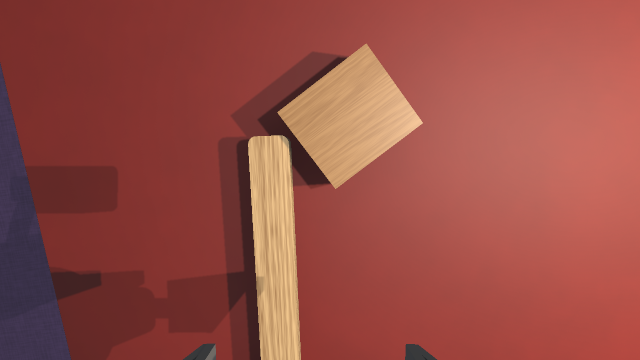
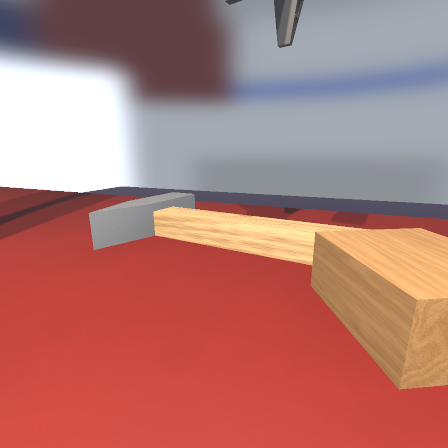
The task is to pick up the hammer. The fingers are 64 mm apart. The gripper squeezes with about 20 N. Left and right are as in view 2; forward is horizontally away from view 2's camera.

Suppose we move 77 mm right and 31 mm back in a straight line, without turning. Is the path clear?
Yes.
